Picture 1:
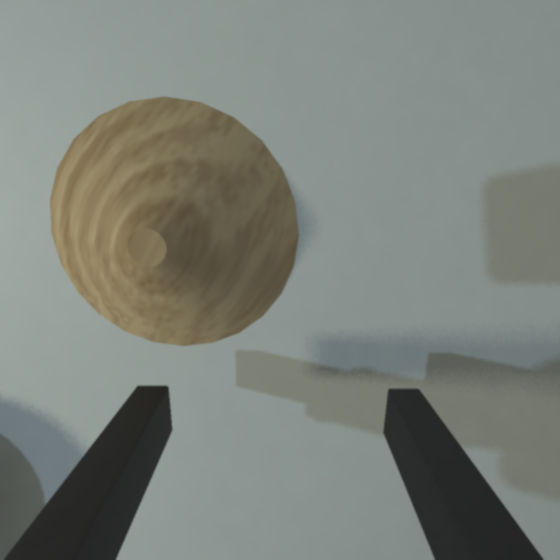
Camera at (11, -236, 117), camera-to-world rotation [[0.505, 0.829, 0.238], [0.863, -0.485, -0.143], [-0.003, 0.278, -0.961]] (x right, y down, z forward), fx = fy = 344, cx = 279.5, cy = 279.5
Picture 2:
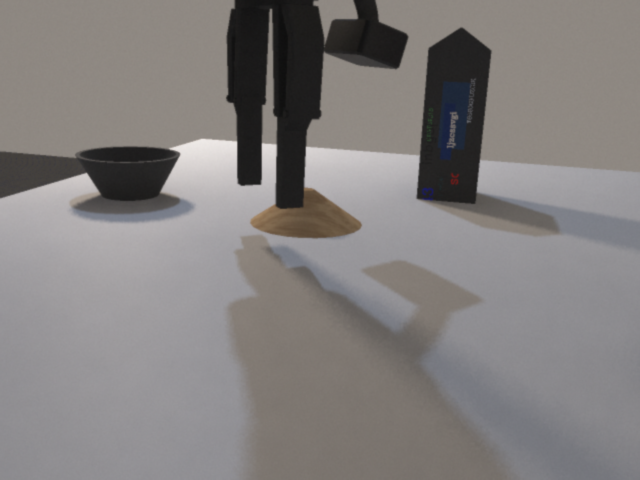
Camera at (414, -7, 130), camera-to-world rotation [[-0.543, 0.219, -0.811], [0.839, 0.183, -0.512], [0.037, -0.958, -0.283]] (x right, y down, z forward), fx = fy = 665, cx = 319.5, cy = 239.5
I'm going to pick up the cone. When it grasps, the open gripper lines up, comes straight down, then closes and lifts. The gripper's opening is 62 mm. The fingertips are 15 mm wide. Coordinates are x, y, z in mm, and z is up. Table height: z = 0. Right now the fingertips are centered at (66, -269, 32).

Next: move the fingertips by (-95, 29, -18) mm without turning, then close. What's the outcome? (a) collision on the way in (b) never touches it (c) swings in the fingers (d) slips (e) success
b

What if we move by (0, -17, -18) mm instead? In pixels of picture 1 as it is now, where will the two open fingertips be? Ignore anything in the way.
(147, 396) and (326, 398)
